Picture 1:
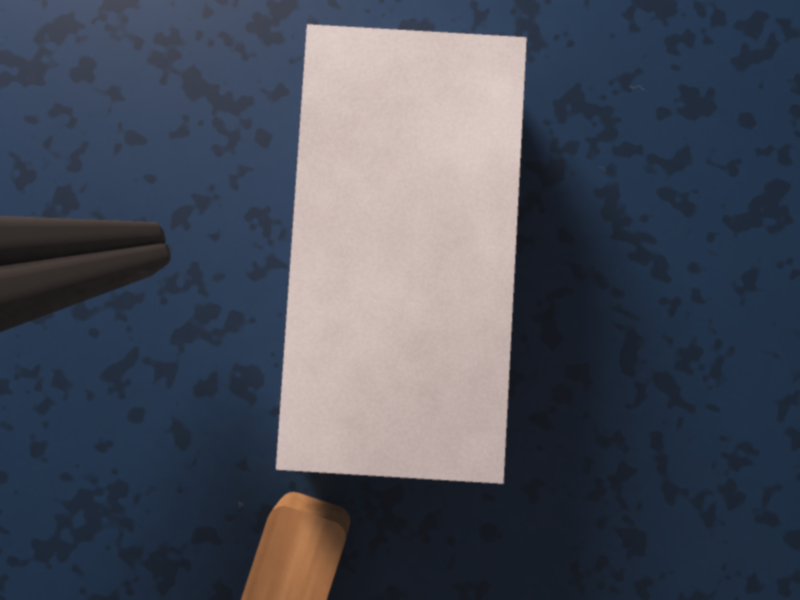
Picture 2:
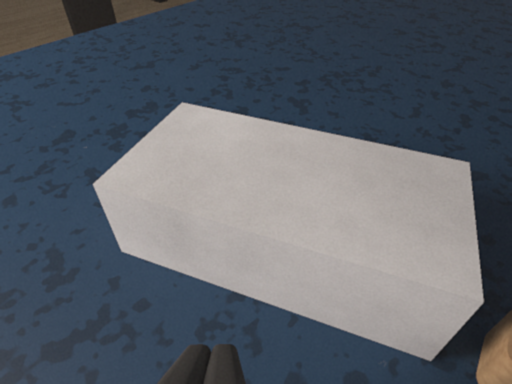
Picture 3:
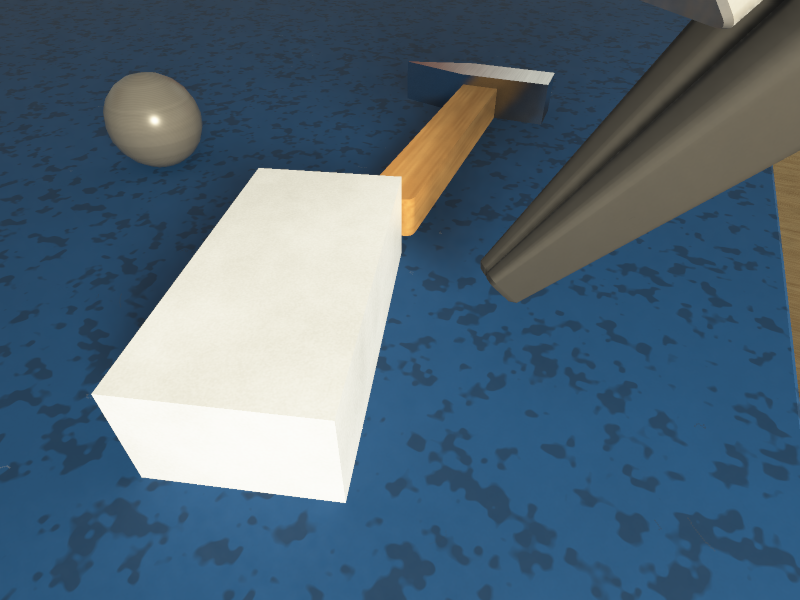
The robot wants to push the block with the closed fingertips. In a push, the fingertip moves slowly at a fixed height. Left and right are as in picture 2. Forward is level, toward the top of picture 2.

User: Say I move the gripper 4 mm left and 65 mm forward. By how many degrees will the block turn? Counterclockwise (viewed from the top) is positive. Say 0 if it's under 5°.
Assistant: -19

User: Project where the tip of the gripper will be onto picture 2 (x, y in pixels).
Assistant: (216, 193)

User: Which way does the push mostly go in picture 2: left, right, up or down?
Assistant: up
